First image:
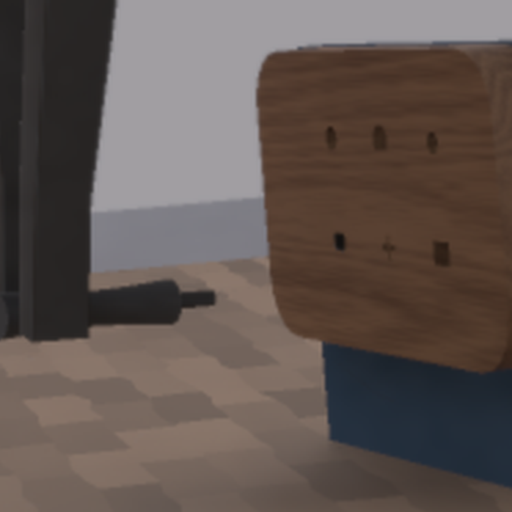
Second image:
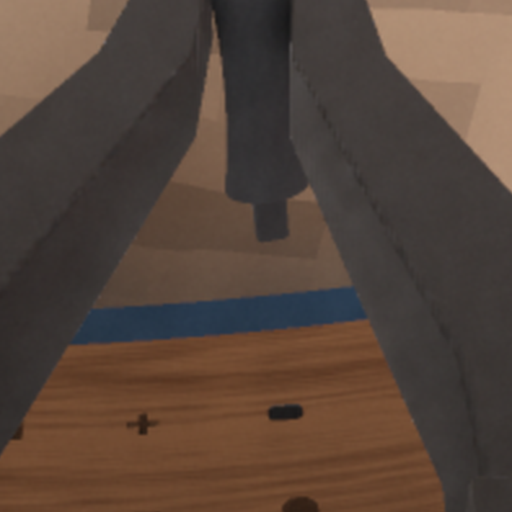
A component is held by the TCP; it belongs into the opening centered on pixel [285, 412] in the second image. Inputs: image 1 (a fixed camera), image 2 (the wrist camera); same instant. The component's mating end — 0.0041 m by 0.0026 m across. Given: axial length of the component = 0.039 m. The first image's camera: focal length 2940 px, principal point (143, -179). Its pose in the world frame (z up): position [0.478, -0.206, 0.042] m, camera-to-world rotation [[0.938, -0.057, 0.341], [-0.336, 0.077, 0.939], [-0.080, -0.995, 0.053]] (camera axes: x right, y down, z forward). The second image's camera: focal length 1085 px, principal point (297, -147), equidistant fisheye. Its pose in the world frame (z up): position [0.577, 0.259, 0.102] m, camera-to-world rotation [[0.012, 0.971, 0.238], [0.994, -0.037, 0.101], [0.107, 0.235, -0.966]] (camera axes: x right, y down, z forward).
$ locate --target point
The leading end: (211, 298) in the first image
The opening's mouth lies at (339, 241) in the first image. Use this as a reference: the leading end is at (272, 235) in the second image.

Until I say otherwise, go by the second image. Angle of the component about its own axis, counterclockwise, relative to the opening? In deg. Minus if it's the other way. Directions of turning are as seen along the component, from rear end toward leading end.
9
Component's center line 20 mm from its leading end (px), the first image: (102, 307)
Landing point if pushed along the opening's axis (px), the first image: (341, 281)
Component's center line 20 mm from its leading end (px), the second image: (260, 98)
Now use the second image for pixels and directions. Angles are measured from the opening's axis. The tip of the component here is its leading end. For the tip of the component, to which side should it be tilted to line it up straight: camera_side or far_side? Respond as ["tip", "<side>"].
["tip", "camera_side"]
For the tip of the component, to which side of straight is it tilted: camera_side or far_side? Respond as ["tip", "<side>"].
["tip", "far_side"]
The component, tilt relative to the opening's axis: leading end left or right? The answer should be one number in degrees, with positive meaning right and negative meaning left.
0
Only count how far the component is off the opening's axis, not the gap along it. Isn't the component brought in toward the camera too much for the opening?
No
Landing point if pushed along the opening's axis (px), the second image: (284, 378)
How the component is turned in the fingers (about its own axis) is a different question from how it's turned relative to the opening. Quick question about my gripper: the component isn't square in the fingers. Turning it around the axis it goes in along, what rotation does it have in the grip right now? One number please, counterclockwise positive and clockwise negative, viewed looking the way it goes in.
15°
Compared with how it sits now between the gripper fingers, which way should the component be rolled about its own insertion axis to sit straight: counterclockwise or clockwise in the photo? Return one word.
clockwise
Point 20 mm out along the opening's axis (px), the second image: (275, 297)
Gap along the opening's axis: 25 mm
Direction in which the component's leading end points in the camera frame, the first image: [0.92, -0.02, 0.39]
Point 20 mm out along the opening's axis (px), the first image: (234, 254)
